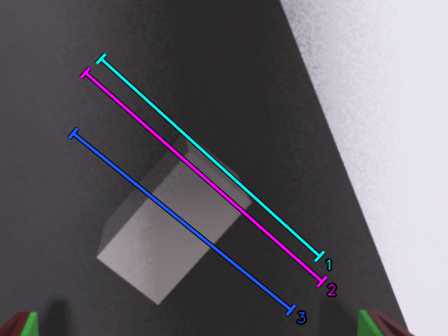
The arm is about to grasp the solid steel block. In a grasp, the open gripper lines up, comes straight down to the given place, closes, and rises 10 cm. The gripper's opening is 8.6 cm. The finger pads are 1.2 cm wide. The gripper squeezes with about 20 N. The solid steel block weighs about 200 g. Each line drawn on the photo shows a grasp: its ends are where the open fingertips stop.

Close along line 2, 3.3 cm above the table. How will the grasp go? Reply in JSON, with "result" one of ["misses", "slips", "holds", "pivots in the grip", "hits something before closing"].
{"result": "misses"}
